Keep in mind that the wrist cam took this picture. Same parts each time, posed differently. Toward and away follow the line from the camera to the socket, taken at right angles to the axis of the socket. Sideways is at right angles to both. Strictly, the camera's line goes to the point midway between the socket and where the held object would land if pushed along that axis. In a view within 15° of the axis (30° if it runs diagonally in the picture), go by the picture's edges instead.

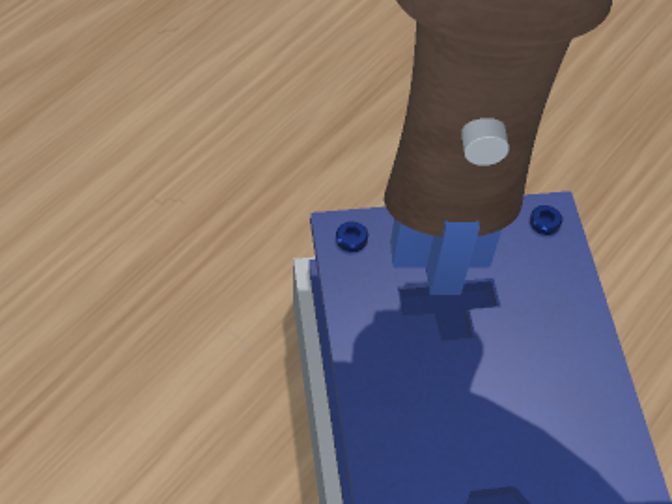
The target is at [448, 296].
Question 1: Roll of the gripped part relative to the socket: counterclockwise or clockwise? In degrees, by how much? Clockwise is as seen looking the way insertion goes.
5° clockwise
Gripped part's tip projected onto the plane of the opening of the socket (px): [431, 298]

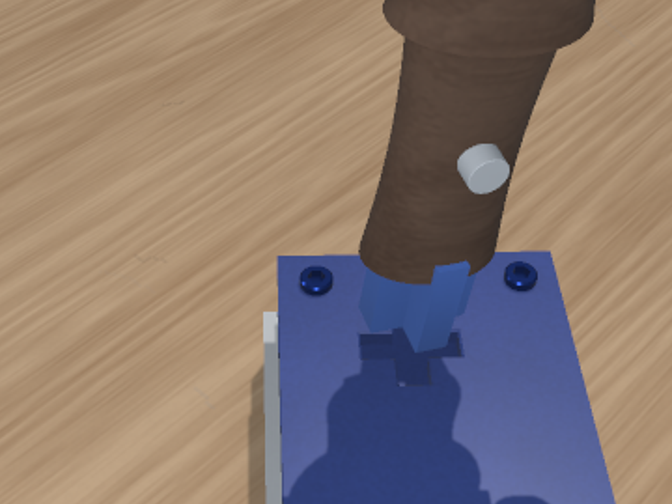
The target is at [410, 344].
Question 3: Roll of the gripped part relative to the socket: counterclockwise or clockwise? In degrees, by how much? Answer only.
16° counterclockwise
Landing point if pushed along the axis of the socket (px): [405, 356]

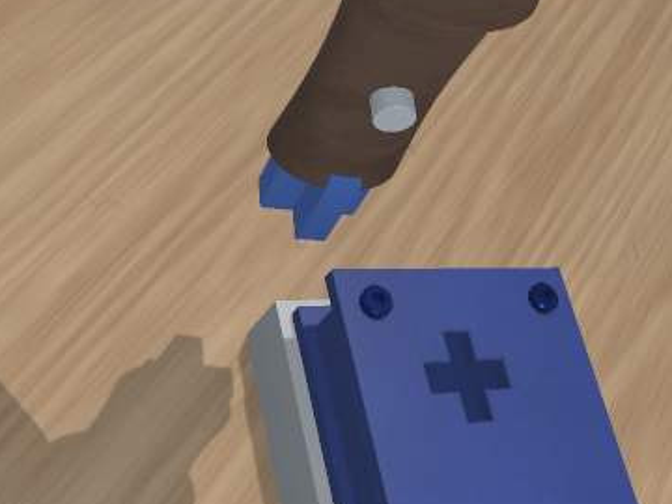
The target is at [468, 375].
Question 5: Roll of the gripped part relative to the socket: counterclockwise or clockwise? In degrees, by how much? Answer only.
8° clockwise
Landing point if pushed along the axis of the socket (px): [284, 226]

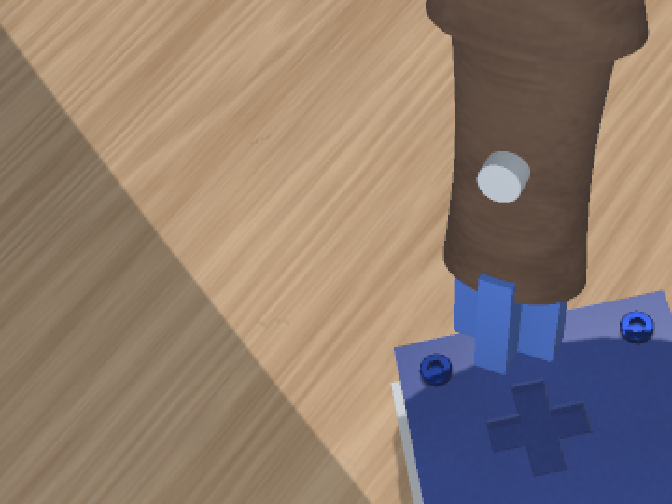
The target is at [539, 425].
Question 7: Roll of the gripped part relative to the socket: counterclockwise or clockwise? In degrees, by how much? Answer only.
33° clockwise
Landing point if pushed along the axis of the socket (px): [515, 402]

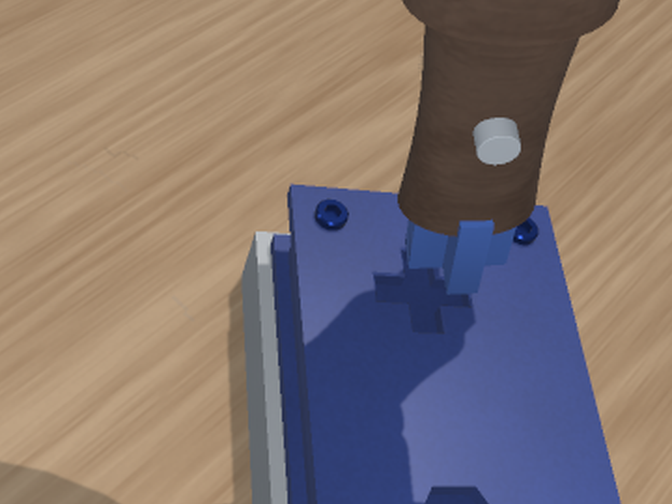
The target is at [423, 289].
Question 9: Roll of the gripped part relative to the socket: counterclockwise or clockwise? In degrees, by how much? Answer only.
1° clockwise
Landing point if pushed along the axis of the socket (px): [437, 286]

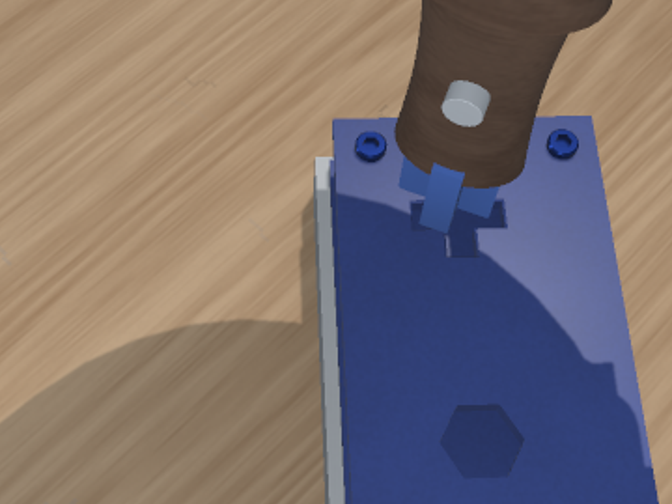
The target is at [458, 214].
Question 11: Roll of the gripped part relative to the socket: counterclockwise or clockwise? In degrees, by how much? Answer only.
23° clockwise
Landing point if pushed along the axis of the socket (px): [439, 221]

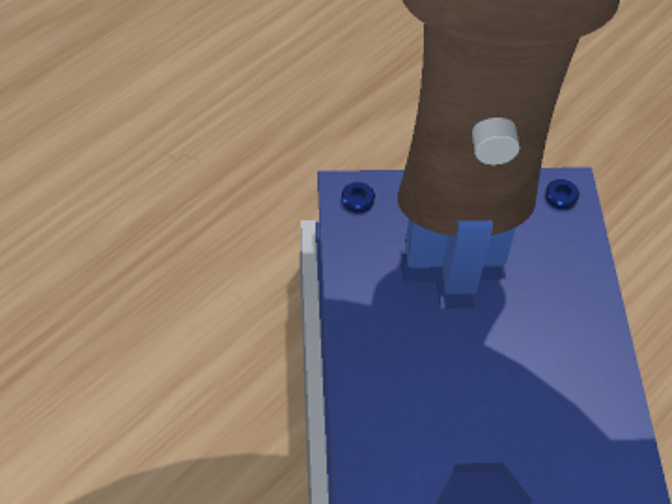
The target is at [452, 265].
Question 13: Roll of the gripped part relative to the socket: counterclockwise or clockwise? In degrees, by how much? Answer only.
0°
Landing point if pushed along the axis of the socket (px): [452, 265]

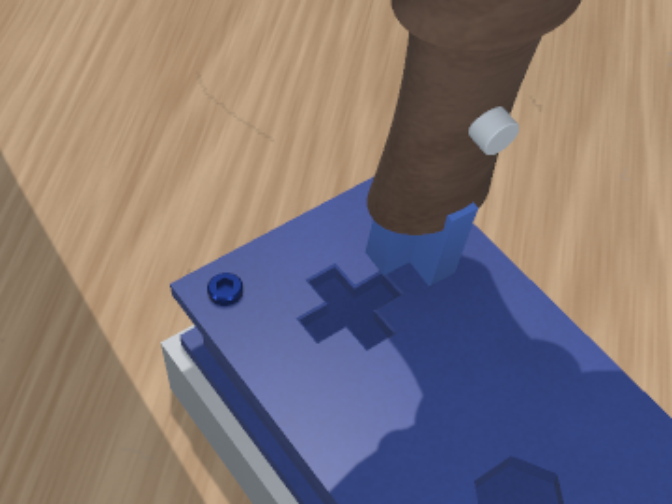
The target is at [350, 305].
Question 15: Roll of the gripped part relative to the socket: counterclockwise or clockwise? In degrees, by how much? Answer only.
1° clockwise
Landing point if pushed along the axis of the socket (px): [411, 259]
